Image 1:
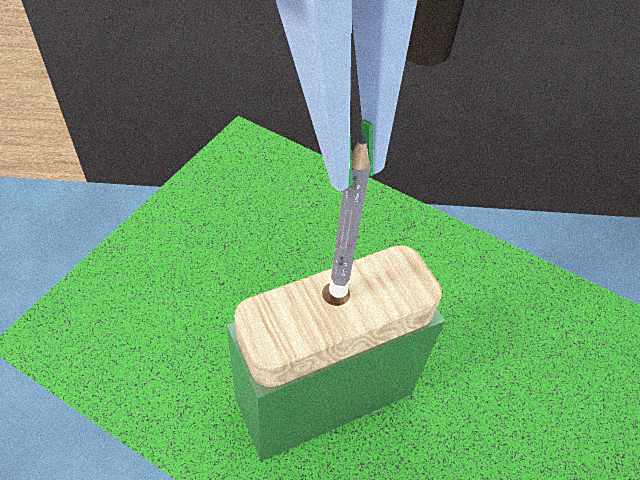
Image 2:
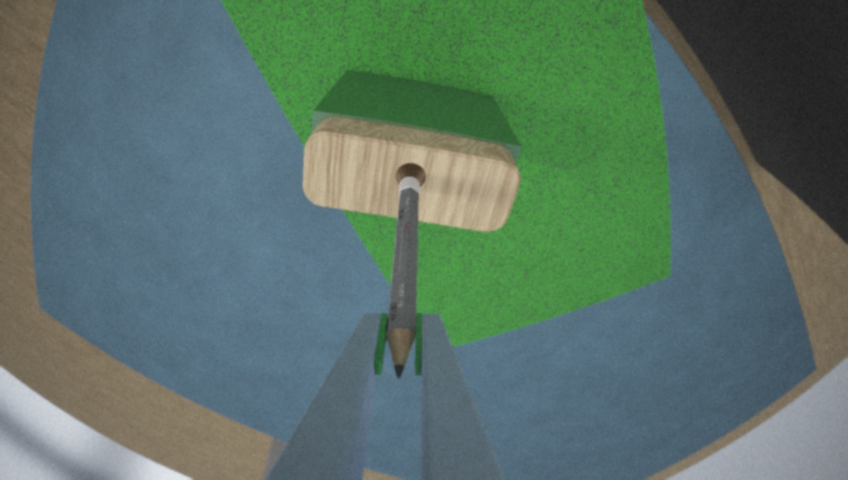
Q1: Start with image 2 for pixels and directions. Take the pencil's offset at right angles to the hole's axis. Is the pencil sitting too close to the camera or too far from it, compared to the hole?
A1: Too far

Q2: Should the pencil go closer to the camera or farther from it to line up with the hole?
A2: Closer
